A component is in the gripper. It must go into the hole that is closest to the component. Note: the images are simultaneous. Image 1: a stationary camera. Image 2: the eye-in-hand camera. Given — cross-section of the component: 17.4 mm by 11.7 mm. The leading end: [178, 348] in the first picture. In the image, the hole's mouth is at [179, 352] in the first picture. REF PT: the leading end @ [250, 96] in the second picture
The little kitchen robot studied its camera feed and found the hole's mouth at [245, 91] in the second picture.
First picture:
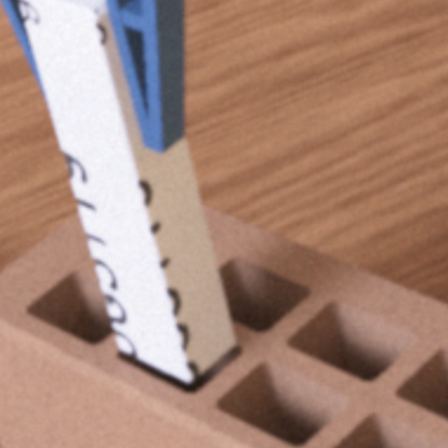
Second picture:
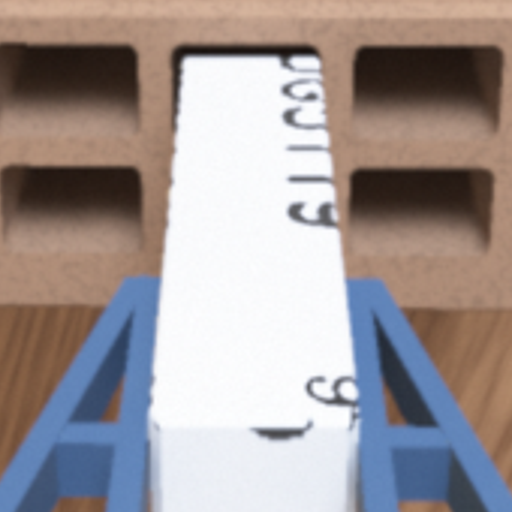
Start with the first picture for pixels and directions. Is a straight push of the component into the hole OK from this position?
Not yet. Move the component 1 mm toward the viewer. Then guide it straight in.
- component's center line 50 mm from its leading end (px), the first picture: [113, 105]
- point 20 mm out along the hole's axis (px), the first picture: [155, 261]
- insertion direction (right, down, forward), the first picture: [0.21, 0.79, 0.58]
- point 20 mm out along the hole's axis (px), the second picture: [244, 165]
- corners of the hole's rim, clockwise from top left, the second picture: [170, 43], [321, 44], [319, 138], [172, 138]
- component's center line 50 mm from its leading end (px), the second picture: [252, 319]
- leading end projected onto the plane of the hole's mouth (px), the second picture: [250, 95]
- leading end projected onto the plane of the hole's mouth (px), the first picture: [178, 349]
